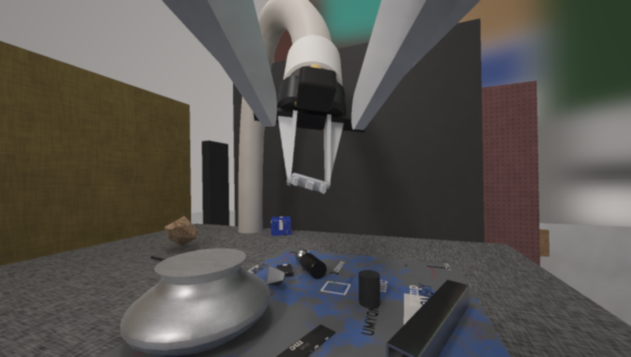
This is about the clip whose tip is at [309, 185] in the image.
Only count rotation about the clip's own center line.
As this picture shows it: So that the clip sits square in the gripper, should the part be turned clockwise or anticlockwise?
anticlockwise

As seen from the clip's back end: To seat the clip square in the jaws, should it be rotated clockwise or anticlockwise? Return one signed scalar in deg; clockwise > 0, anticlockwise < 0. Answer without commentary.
+11

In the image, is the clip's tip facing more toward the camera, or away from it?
toward

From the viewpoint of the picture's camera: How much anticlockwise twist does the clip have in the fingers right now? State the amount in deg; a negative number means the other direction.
-11
